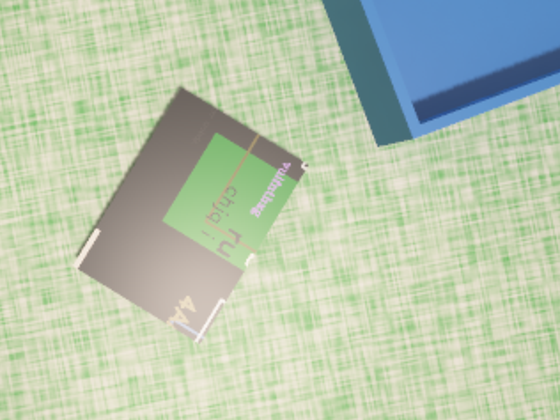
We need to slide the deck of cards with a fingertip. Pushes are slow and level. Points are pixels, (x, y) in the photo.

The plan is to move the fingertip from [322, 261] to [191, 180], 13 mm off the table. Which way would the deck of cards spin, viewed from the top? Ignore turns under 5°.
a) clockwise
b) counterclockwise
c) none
b
